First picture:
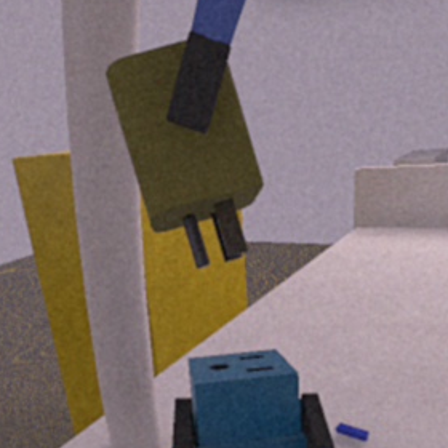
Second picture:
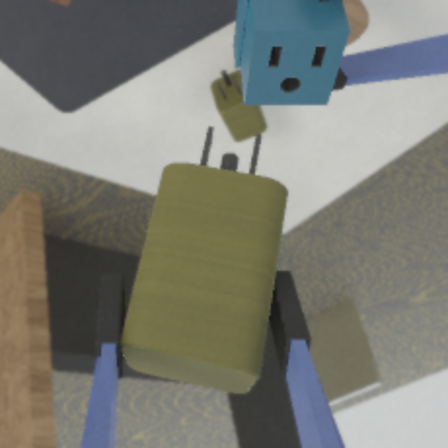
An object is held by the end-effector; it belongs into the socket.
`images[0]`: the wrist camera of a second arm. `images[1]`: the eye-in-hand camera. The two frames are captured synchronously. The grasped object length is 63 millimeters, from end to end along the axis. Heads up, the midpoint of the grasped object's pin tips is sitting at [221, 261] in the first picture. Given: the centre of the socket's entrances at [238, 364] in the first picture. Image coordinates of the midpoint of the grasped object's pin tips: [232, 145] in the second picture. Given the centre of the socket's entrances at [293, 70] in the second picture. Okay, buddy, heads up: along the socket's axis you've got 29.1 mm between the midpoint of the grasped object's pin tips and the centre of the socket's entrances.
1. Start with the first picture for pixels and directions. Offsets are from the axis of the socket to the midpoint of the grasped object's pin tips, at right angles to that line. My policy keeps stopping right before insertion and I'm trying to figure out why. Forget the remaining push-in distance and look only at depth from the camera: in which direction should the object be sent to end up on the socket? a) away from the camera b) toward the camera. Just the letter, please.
b

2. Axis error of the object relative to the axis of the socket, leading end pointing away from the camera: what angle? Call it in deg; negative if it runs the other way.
-11.0

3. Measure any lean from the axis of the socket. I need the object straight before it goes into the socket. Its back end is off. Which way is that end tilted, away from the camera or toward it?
Away from the camera.

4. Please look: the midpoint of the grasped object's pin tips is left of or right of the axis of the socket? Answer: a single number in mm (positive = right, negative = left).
-3.3

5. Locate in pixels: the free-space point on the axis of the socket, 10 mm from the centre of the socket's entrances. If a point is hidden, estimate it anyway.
[236, 332]

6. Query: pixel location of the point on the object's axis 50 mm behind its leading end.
[175, 111]

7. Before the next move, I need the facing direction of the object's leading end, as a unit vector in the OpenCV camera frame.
[0.29, 0.96, 0.04]

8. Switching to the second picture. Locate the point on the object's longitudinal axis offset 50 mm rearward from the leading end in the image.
[197, 320]

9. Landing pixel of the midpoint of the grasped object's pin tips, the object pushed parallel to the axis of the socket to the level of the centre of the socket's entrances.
[226, 72]

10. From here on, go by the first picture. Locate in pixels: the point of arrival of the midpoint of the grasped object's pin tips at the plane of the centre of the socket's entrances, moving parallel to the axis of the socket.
[227, 348]
